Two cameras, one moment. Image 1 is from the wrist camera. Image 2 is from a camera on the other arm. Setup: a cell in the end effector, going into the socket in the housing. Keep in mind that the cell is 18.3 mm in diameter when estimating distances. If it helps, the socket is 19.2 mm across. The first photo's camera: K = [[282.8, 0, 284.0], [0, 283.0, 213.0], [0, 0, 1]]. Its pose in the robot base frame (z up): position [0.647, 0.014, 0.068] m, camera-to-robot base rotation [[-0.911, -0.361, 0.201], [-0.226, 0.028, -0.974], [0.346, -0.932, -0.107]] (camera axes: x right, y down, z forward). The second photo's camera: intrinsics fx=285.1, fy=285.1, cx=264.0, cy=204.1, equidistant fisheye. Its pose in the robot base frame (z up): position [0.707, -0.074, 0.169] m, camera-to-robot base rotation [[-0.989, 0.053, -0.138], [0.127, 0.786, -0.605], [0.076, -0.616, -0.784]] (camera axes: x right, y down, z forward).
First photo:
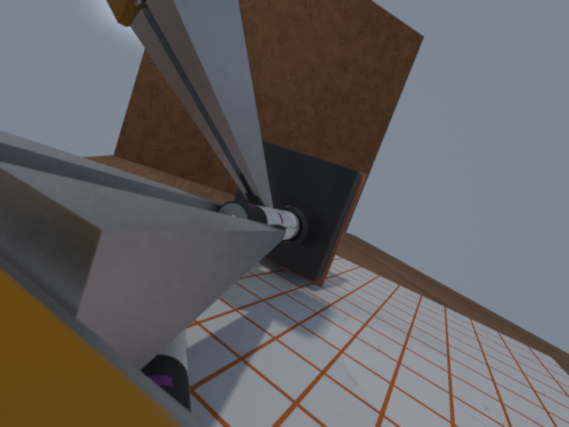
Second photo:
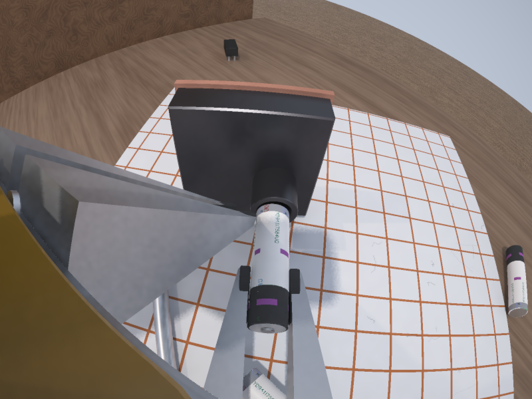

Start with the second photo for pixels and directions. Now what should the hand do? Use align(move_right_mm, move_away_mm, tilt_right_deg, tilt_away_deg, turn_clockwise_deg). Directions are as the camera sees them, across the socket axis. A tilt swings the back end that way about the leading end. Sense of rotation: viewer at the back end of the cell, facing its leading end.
align(0.7, 0.8, 1, 2, 0)
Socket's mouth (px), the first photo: (287, 226)
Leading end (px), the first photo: (286, 225)
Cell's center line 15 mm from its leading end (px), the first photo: (276, 224)
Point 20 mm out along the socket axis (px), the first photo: (275, 227)
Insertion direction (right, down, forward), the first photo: [0.37, 0.03, 0.93]
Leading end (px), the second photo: (272, 213)
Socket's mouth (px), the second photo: (274, 212)
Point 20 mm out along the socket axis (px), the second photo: (273, 243)
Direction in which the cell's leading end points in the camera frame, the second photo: [0.05, -0.76, 0.64]
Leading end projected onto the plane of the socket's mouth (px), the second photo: (272, 212)
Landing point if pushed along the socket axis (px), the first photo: (286, 225)
